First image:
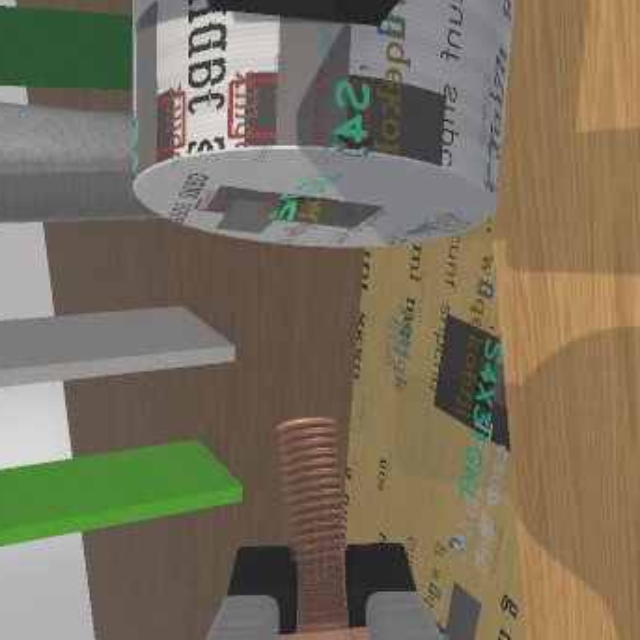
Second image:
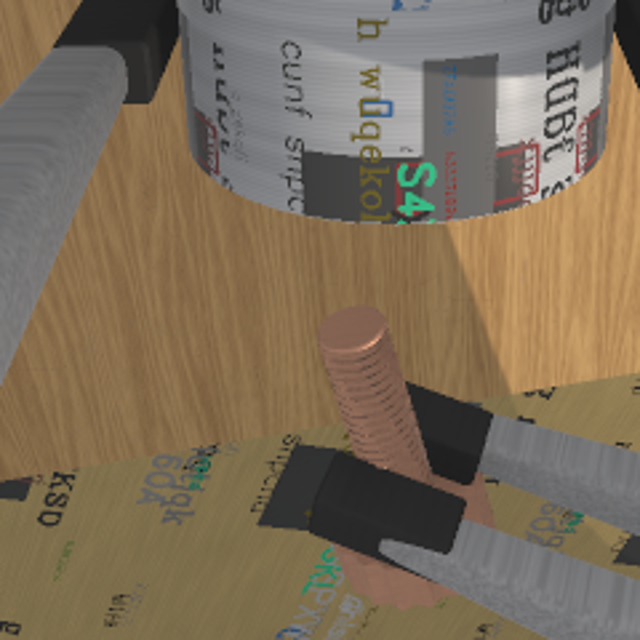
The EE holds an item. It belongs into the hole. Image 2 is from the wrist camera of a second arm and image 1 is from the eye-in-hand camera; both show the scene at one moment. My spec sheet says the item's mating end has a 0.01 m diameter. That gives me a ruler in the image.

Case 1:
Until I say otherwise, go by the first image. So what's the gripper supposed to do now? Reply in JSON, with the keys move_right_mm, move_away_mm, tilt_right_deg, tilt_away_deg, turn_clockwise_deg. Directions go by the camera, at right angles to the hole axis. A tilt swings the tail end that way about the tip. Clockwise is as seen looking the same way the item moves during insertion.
{"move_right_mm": -0.1, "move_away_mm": -5.2, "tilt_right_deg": -8, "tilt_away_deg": 11, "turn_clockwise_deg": 0}
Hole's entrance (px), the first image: (313, 210)
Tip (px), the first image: (305, 423)
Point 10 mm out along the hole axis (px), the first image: (311, 283)
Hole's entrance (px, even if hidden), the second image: (385, 125)
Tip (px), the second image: (350, 327)
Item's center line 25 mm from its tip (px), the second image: (393, 462)
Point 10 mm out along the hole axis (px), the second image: (386, 197)
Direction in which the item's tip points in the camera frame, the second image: [-0.24, -0.87, -0.43]
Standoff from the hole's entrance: 30.2 mm
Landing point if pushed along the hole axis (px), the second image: (346, 121)
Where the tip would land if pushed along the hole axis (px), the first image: (314, 219)
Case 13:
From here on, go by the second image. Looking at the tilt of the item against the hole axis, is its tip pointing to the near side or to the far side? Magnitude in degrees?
Near side, 5°
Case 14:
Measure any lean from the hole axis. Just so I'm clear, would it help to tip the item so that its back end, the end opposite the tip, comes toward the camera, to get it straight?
Yes
